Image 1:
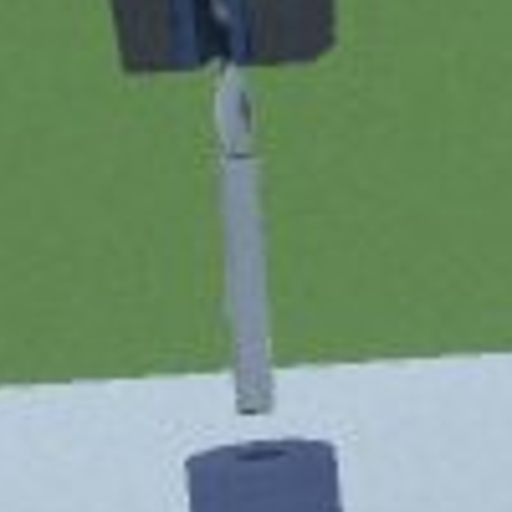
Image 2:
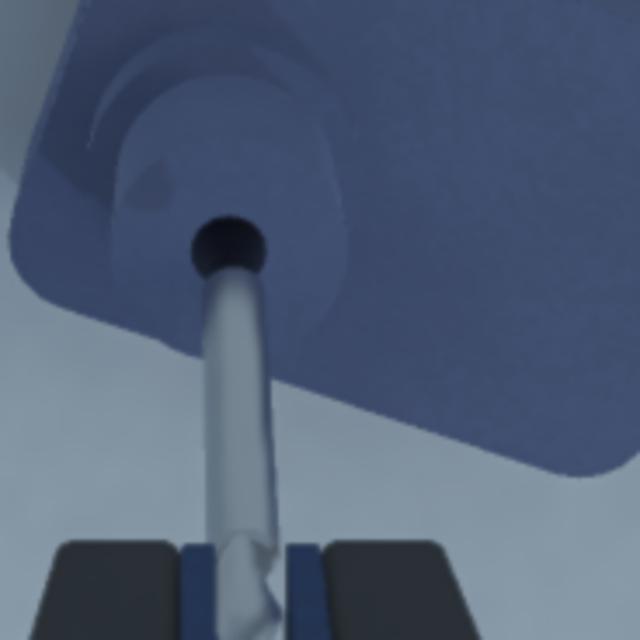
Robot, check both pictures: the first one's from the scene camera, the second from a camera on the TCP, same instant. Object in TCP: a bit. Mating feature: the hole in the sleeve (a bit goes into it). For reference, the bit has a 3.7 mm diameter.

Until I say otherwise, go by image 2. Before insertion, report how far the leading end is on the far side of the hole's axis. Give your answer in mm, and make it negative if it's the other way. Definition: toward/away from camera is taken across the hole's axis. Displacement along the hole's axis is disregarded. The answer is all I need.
1.1

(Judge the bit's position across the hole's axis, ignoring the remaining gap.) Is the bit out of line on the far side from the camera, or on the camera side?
On the far side from the camera, 1.1 mm.

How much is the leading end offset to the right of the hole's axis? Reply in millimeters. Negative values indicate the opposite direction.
0.2

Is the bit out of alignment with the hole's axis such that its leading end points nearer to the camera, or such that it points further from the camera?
Nearer
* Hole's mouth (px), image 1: (260, 455)
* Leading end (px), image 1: (255, 413)
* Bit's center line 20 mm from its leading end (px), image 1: (240, 206)
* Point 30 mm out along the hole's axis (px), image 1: (226, 144)
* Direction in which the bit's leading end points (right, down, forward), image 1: [0.07, 1.00, 0.00]
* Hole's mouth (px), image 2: (228, 251)
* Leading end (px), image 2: (233, 290)
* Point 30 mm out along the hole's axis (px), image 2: (238, 454)
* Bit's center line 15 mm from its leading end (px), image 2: (239, 444)
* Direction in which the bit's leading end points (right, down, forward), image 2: [-0.01, -0.53, 0.85]
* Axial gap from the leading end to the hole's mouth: 3.8 mm
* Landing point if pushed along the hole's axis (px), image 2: (232, 269)
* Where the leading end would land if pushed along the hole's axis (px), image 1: (260, 452)
